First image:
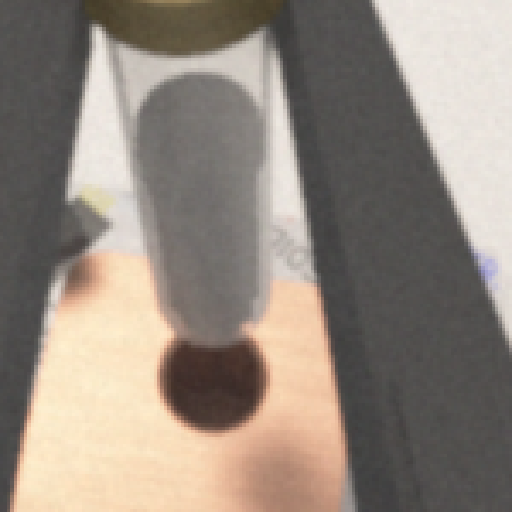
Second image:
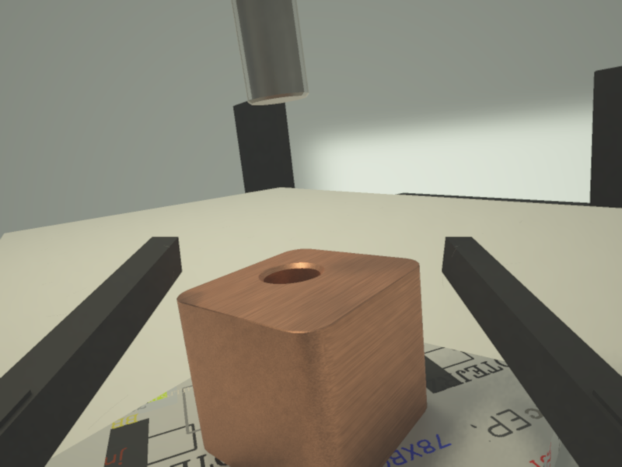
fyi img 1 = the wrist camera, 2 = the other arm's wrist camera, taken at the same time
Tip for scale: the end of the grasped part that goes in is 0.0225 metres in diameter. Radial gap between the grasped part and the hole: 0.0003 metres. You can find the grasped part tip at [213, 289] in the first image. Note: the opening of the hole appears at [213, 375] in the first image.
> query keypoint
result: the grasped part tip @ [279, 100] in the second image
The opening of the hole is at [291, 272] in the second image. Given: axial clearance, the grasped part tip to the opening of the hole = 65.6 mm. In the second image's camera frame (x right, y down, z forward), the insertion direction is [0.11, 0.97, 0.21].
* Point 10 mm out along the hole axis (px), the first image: [212, 362]
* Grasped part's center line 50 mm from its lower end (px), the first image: [202, 168]
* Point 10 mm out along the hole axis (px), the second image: [288, 248]
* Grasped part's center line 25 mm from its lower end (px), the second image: [267, 26]
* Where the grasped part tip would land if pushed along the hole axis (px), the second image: [299, 272]
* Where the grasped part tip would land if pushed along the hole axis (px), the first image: [214, 390]

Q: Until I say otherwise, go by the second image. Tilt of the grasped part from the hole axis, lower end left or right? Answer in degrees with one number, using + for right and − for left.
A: 1.9

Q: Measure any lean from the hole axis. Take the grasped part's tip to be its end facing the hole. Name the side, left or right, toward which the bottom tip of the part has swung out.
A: right

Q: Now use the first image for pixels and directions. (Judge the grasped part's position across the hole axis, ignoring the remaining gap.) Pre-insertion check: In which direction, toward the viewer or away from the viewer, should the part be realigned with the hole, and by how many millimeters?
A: Away from the viewer, 3 mm

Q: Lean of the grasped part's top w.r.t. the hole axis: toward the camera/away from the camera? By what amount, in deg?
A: Away, 1.2°

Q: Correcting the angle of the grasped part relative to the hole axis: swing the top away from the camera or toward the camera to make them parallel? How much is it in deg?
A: Toward, 1.2°
